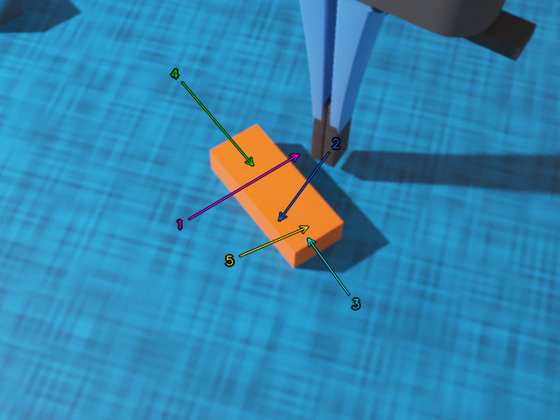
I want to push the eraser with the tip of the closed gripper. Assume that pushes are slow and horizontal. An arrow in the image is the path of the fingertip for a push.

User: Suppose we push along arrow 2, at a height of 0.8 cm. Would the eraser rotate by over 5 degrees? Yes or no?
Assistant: Yes
